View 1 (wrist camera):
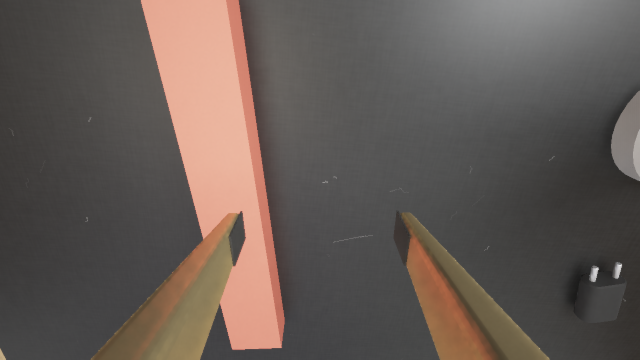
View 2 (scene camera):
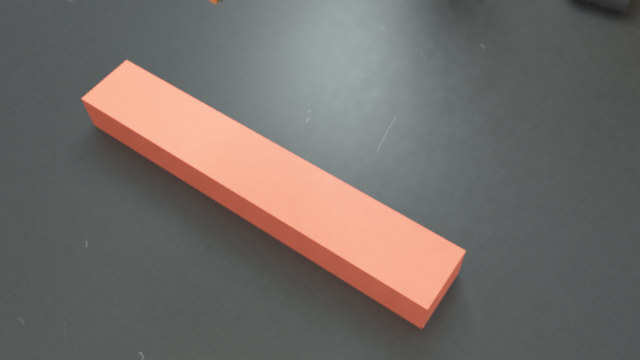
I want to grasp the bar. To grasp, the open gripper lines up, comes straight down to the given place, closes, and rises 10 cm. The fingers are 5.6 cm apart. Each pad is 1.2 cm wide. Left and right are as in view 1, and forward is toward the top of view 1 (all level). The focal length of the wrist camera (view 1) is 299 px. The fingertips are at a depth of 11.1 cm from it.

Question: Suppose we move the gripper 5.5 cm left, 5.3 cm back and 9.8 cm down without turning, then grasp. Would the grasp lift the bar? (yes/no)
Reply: no

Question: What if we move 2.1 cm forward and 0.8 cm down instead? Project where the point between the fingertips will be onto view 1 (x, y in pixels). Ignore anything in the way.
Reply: [319, 165]

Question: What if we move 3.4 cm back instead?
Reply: [319, 293]

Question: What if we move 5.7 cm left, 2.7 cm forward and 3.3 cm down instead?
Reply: [188, 130]

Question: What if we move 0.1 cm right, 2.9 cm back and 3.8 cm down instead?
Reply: [321, 231]

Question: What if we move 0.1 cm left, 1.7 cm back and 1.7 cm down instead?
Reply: [316, 235]

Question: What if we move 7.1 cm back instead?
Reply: [319, 352]

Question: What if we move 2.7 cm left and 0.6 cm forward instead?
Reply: [245, 210]
